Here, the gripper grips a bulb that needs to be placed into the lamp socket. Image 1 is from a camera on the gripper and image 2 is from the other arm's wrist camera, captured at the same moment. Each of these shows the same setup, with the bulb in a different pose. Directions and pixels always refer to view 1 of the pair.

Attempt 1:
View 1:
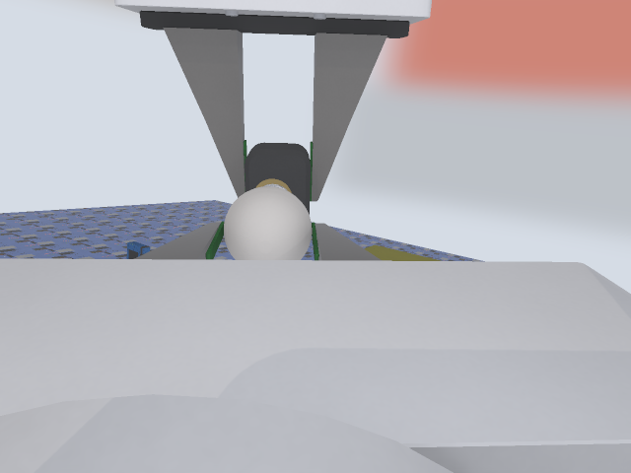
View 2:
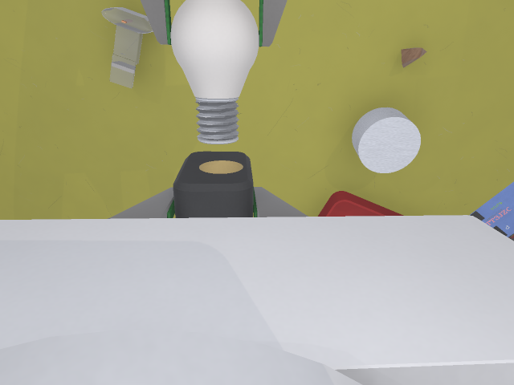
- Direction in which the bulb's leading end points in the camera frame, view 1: [-0.05, -0.36, 0.93]
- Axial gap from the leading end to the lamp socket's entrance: 11.9 mm

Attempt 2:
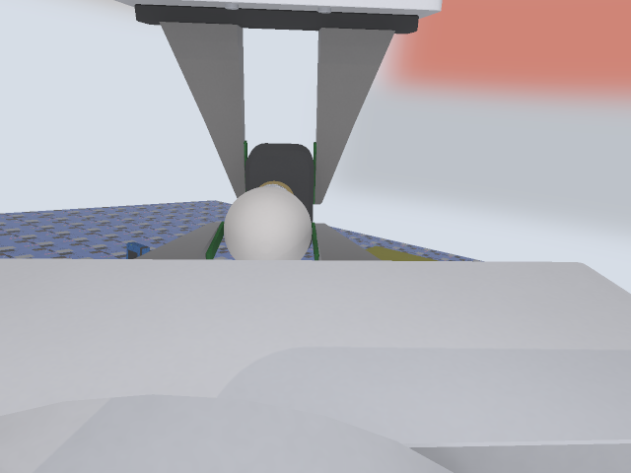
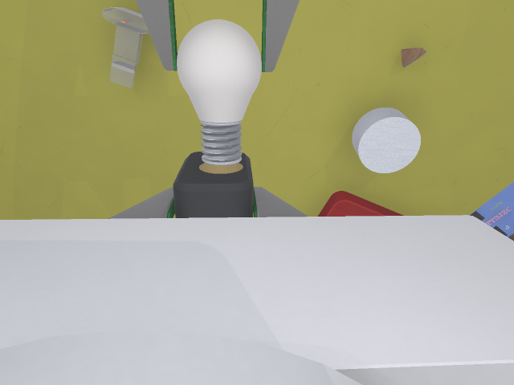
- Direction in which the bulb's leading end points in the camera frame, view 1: [-0.05, -0.36, 0.93]
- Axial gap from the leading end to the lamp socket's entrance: 3.1 mm
